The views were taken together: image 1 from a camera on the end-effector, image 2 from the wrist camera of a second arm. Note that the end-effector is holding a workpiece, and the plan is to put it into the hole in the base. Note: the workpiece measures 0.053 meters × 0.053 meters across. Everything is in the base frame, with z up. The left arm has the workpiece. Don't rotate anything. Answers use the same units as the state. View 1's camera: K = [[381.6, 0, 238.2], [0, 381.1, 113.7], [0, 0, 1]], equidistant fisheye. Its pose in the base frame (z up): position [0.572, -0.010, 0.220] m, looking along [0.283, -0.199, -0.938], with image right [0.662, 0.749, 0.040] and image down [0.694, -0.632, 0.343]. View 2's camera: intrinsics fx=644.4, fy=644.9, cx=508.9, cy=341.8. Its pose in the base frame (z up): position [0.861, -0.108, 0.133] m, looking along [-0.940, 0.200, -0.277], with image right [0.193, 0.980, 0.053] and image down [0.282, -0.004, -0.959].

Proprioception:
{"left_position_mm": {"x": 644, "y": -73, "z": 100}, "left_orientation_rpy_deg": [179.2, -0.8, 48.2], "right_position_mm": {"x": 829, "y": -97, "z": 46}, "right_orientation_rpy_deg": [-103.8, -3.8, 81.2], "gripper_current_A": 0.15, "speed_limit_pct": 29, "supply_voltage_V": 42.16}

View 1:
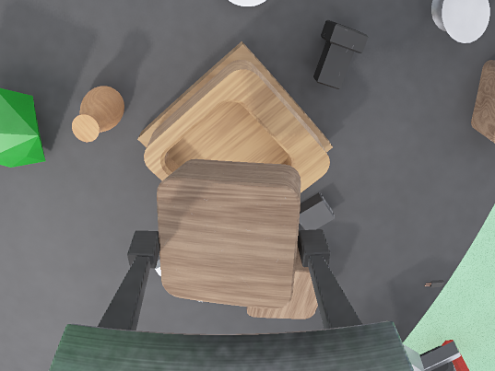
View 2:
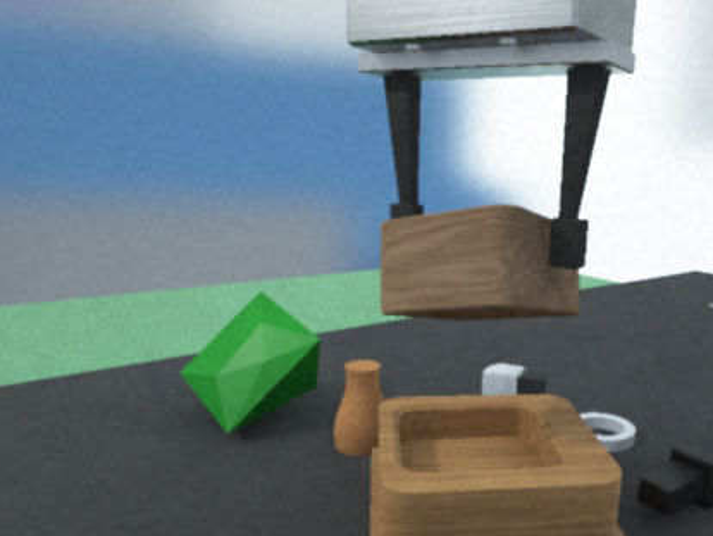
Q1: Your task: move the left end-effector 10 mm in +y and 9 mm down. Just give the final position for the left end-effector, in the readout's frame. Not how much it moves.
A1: {"x": 644, "y": -63, "z": 91}
